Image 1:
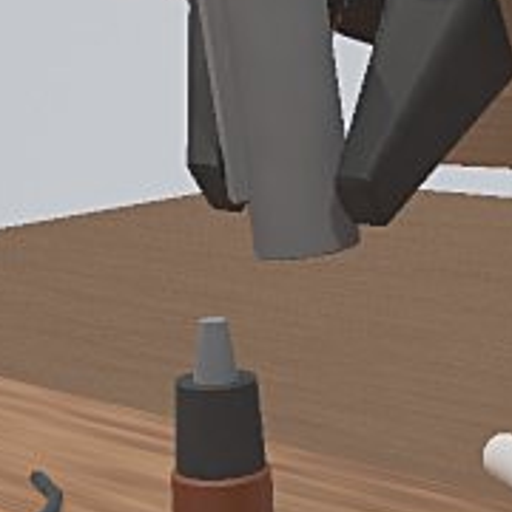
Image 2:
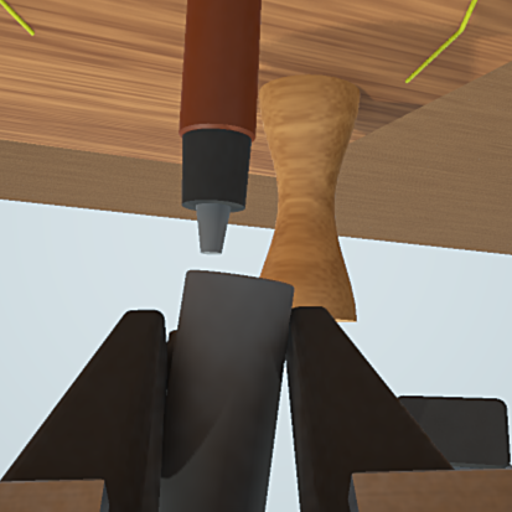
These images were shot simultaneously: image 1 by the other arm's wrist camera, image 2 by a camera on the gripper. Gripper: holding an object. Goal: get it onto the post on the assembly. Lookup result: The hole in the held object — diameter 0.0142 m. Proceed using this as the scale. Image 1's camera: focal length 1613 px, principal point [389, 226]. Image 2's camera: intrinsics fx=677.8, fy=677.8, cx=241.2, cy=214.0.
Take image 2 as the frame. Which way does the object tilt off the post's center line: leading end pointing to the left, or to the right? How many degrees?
Right, 5.6 degrees

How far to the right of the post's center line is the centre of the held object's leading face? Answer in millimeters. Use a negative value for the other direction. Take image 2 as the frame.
4.9

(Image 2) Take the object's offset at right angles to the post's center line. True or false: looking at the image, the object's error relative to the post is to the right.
True

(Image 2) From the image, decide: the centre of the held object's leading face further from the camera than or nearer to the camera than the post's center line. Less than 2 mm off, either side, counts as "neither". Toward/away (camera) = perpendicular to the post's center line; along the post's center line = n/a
Nearer

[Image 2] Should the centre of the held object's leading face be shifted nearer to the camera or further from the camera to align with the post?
Further

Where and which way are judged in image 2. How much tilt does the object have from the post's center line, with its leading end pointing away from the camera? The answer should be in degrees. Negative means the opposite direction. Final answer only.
-1.5

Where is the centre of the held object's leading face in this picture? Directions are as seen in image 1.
[308, 249]

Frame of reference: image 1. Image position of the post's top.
[212, 320]

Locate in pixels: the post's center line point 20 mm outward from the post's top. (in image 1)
[205, 178]

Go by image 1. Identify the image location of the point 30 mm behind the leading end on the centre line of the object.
[278, 50]

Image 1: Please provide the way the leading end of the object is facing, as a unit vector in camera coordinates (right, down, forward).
[0.14, 0.98, 0.15]

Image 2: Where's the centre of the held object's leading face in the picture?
[240, 278]

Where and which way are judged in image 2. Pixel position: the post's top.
[211, 253]

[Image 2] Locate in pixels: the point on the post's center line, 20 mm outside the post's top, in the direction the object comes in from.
[204, 368]

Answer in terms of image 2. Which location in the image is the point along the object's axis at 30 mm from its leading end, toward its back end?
[209, 492]

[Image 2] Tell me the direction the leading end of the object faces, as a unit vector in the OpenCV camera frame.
[0.14, -0.98, 0.16]

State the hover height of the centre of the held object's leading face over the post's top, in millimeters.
6.3 mm

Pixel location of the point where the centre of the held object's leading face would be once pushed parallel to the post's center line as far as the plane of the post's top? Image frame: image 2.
[242, 236]

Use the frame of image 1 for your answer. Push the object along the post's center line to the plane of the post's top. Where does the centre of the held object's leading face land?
[309, 290]
